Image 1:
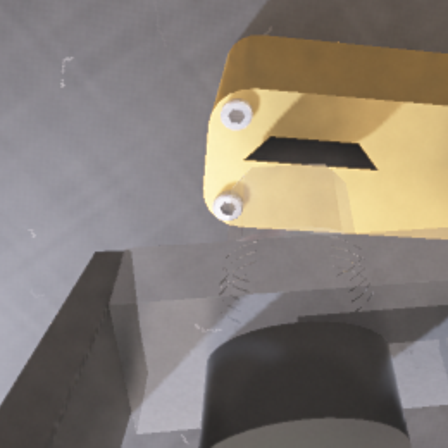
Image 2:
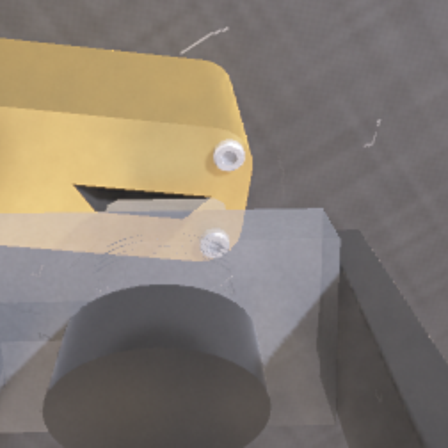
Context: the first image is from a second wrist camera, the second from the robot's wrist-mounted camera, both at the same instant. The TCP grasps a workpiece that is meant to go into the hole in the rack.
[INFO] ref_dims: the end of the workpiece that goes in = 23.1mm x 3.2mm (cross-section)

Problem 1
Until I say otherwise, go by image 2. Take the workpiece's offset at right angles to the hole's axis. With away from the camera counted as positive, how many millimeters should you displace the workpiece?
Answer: 2.0 mm
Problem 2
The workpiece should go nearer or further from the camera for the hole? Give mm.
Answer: Further, 2.0 mm.
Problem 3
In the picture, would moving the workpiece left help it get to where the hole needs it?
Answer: Yes
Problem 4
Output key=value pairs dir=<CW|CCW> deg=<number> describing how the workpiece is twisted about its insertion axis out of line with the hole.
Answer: dir=CCW deg=7
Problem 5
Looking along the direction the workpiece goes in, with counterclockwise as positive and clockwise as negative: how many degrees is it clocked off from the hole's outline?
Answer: 7°
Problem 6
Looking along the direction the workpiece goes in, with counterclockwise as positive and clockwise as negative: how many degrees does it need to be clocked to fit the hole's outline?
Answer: -7°
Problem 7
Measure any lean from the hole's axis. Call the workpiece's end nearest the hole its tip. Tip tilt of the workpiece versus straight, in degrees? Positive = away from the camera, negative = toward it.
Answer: +9°
